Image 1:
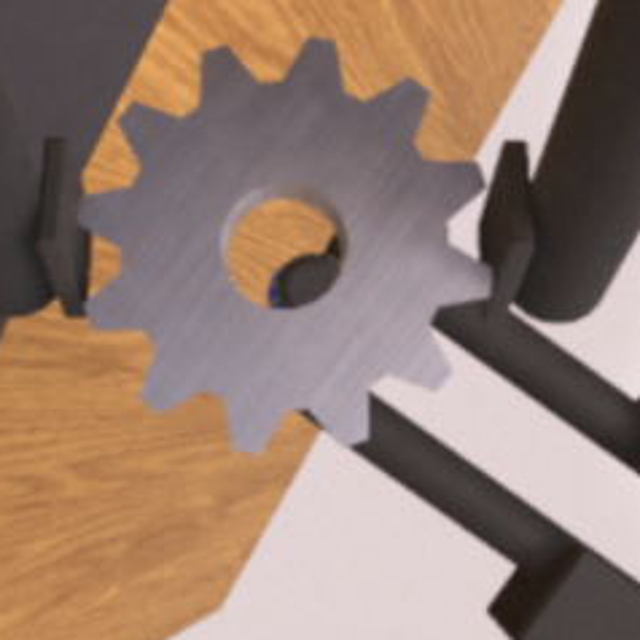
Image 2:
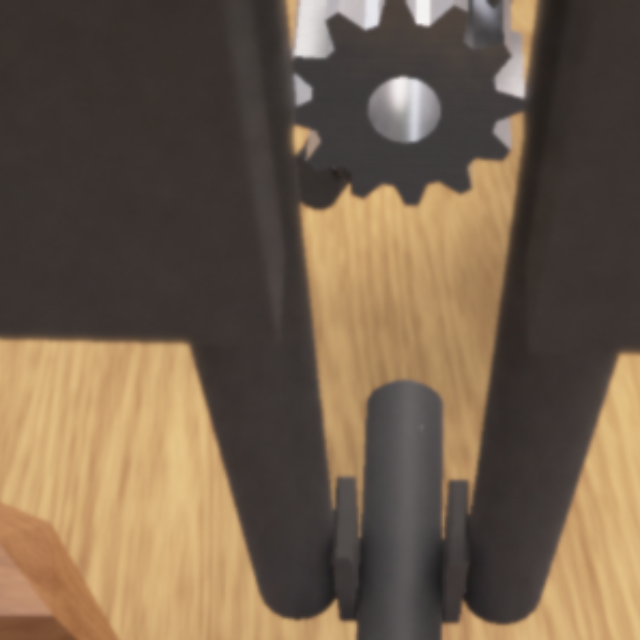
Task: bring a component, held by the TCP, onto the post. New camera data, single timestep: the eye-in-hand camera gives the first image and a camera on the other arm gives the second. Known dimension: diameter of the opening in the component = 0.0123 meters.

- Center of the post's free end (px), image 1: (311, 287)
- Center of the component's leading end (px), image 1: (284, 256)
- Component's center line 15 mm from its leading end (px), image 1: (284, 247)
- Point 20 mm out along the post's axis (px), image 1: (313, 282)
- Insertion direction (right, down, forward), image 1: [0.03, -0.02, 1.00]
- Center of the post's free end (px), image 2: (405, 396)
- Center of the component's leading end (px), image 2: (404, 111)
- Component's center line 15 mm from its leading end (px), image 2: (405, 53)
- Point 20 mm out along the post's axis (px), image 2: (407, 290)
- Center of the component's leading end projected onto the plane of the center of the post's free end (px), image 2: (395, 414)
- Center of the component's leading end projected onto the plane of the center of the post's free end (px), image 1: (285, 279)

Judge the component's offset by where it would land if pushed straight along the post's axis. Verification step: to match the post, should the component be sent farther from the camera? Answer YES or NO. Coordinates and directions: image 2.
NO

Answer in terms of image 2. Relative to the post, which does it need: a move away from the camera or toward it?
toward

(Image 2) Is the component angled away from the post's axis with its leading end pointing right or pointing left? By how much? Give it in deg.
0 degrees

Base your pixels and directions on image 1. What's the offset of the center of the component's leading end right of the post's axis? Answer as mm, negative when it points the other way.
-4.1

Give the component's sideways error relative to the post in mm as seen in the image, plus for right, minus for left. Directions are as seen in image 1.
-4.1 mm
